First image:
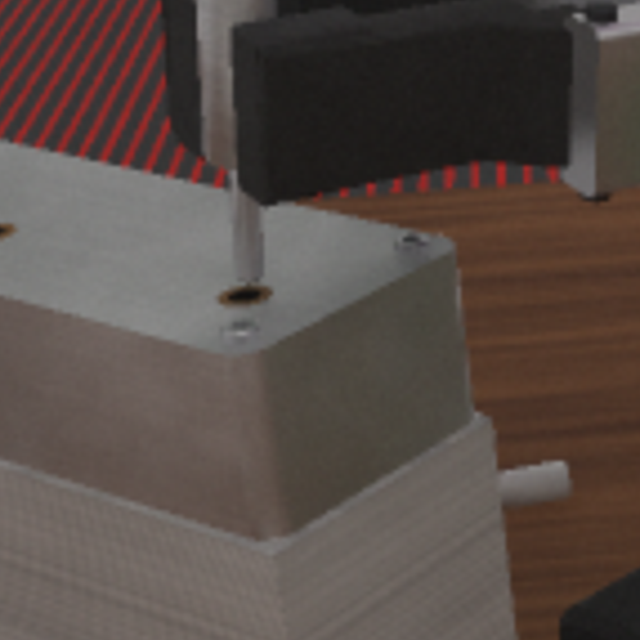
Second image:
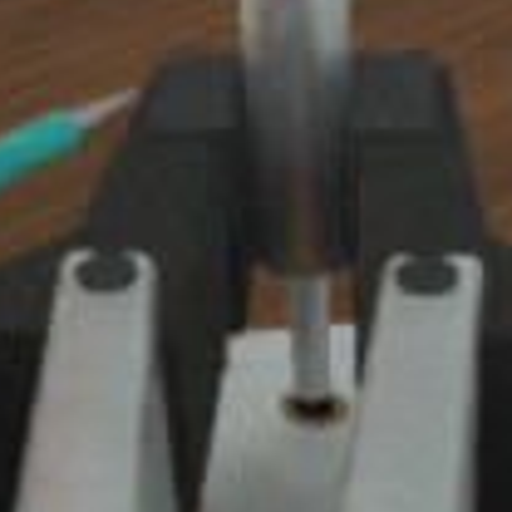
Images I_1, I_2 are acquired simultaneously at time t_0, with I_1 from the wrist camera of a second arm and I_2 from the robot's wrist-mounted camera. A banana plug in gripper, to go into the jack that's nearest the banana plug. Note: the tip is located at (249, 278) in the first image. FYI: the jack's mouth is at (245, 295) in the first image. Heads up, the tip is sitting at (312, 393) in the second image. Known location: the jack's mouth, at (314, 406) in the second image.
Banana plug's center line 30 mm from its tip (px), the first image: (239, 70)
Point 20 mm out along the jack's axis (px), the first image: (223, 157)
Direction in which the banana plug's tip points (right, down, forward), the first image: [-0.08, 0.88, 0.47]
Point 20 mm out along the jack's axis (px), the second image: (329, 247)
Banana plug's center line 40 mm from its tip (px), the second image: (297, 51)
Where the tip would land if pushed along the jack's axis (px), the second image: (310, 411)
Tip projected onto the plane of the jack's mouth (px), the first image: (252, 294)
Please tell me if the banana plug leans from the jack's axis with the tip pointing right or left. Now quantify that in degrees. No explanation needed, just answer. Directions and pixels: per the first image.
Left, 5 degrees
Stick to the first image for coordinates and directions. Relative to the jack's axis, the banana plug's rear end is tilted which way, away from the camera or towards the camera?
Towards
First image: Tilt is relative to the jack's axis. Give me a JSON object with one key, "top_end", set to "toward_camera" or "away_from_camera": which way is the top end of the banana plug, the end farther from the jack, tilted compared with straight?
{"top_end": "toward_camera"}
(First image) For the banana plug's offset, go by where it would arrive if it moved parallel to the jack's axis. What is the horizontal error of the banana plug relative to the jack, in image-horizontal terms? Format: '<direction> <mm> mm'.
right 1.0 mm
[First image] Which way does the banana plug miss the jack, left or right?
right
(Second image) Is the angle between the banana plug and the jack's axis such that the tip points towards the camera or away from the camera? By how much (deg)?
Away, 3 degrees
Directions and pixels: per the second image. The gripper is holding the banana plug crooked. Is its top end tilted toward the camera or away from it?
toward
